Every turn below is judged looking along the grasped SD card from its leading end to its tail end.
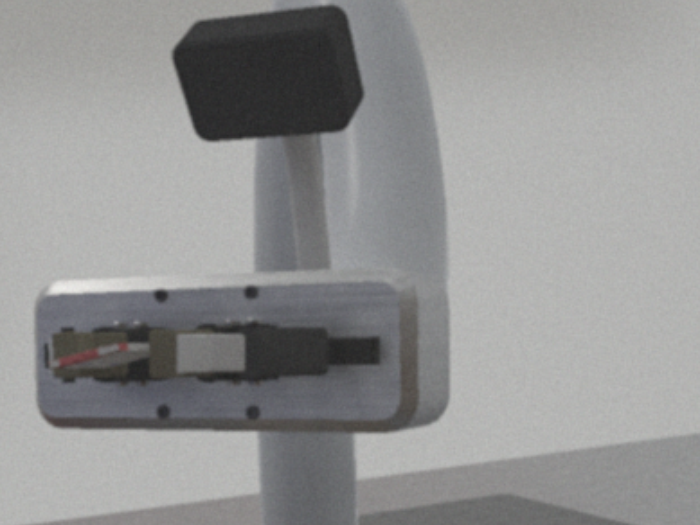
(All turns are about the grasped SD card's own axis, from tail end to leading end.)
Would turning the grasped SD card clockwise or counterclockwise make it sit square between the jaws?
Clockwise
